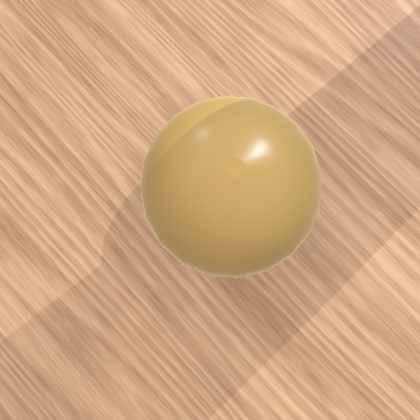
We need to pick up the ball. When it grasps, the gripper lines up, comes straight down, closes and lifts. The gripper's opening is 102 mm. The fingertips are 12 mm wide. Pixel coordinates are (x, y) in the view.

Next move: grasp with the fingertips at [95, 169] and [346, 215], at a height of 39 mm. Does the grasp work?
Yes
